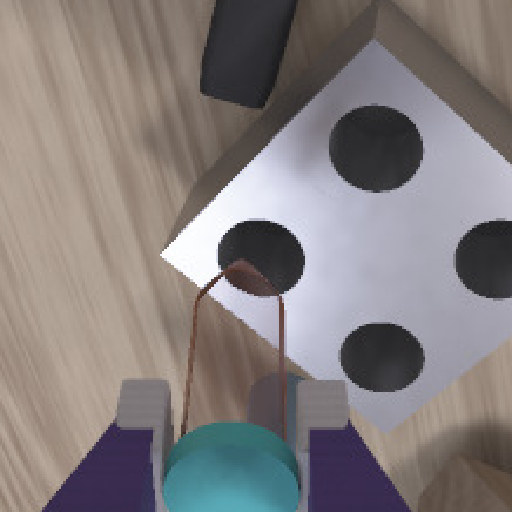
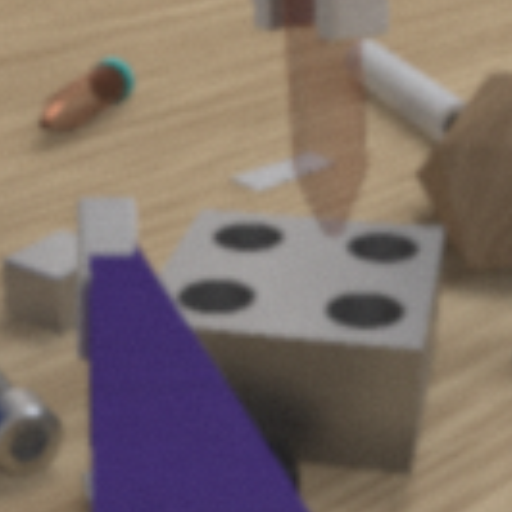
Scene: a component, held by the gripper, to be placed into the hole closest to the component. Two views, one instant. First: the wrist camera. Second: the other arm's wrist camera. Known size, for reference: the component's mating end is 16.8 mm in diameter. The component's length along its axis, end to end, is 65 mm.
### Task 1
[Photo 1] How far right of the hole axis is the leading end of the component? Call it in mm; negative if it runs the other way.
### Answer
-3.2

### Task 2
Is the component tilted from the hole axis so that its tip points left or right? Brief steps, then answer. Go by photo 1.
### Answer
Tip at (241,269)
50 mm back along its center line: (233,432)
If it were straight, that would be at (189,427)
The difference has a component of 43.7 px right
At about 6.33 px/mm, that's 43.7 / 6.33 = 6.9 mm
Its rear end leans asin(6.9 / 50) = 8° that way, so its tip points left
=> Left

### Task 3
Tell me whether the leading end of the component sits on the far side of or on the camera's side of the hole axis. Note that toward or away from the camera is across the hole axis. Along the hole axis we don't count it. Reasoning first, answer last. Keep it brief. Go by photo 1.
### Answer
Photo 1: tip at (241,269), hole at (260,258)
Photo 2: tip at (333,235), hole at (364,310)
Let g be the gap along the axis, d the offset away from photo 1's camera, and s the offset to the right in photo 1
s ≈ -3.2 mm
In photo 1 it looks 3.0 mm out along the axis: 0.51 g + 0.86 d + 0.01 s = 3.0
In photo 2 it looks 16.6 mm out along the axis: 0.89 g + 0.15 d + 0.43 s = 16.6
Solving: g = 21.8 mm, d = -9.4 mm
=> Camera's side

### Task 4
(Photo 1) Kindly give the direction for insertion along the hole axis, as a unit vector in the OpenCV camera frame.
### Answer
[0.14, -0.52, 0.84]

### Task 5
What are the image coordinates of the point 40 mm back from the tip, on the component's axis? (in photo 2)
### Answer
(324,59)

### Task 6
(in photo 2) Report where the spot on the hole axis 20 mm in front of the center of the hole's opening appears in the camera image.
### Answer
(368,232)

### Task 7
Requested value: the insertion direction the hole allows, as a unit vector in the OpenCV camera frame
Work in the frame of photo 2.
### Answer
[0.05, 0.95, 0.30]

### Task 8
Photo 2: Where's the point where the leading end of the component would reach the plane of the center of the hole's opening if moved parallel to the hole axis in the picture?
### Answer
(330,320)

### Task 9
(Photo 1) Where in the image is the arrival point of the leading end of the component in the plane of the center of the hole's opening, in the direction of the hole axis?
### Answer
(258,217)

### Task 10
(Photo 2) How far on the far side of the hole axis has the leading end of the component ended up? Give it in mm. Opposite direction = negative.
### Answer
-6.0

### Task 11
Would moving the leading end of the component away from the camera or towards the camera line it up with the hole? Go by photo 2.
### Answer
Away

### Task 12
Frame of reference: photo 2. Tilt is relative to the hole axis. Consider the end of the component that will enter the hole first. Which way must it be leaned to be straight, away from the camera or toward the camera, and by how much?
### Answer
Away from the camera, 7°
